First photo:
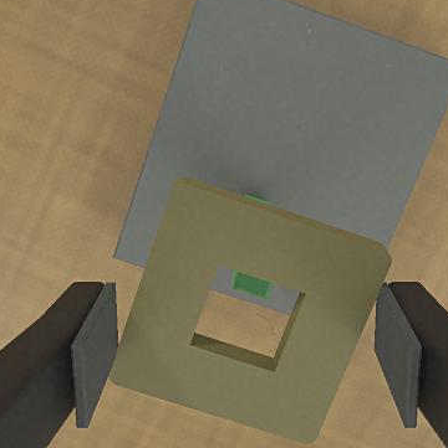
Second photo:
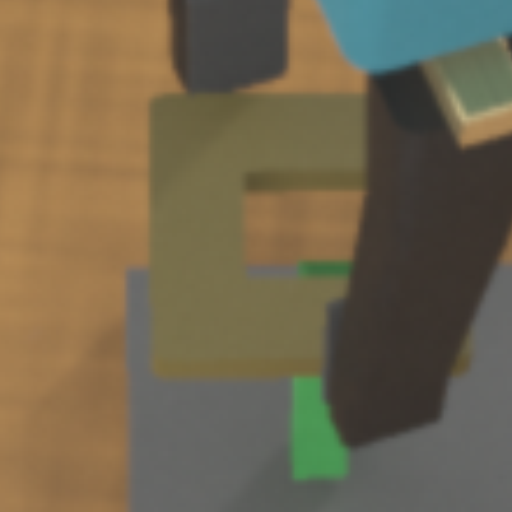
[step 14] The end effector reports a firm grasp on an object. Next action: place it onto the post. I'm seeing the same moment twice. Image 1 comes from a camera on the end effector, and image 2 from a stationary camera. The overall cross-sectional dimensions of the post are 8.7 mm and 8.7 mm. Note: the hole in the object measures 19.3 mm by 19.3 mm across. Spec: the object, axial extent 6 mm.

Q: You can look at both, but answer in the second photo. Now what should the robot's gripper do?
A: It's lined up and straight, so guide it straight on.

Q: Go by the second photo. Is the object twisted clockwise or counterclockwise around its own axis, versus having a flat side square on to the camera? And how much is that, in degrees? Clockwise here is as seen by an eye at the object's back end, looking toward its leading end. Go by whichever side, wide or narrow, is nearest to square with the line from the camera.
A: counterclockwise, 3.8°

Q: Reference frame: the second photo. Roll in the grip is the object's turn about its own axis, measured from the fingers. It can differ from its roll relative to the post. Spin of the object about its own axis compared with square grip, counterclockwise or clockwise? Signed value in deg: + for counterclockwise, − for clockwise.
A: -19.4

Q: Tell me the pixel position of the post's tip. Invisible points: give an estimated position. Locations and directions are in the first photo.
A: (256, 280)

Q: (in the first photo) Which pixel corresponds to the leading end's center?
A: (247, 307)

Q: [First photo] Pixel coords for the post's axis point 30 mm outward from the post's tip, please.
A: (259, 348)

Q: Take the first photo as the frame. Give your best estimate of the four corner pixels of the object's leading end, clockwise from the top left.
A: (177, 173), (389, 244), (310, 429), (111, 367)

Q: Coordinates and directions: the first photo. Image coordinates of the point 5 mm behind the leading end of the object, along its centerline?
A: (247, 318)

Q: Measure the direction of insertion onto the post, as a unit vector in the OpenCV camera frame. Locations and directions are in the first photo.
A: [0.00, -0.21, 0.98]

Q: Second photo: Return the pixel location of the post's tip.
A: (327, 279)

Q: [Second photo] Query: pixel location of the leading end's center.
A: (307, 244)

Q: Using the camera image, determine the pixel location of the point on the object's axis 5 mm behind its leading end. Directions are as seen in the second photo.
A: (308, 226)

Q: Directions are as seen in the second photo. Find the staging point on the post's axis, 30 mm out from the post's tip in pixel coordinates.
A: (333, 170)

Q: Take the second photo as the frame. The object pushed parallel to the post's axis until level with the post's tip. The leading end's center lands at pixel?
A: (305, 274)

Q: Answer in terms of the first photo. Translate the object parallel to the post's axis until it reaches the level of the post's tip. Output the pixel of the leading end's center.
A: (247, 290)

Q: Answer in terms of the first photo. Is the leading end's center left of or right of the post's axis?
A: left

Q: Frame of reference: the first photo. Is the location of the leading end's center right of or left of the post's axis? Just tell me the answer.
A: left
